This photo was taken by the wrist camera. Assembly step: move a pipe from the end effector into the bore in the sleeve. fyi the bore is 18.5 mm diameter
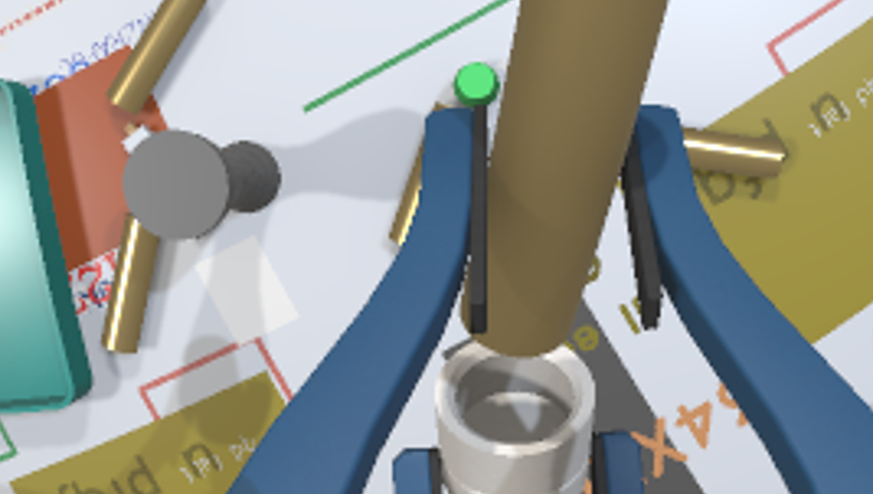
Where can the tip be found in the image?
(516, 314)
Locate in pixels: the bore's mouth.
(514, 391)
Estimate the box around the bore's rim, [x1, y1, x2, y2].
[454, 347, 574, 439]
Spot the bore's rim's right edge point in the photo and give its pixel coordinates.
(574, 391)
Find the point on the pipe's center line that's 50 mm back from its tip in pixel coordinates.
(590, 17)
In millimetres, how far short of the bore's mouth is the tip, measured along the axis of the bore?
19 mm
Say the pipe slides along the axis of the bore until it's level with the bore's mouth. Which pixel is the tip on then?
(516, 394)
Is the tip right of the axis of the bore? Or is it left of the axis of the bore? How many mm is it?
0 mm
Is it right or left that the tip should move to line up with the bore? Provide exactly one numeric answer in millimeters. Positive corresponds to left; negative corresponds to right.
0
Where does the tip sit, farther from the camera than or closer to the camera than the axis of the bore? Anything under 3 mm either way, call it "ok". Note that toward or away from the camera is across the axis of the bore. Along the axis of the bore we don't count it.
ok
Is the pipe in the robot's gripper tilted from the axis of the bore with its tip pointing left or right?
left
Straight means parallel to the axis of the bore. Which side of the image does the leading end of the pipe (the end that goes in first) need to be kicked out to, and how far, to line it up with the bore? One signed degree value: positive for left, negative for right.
-10°
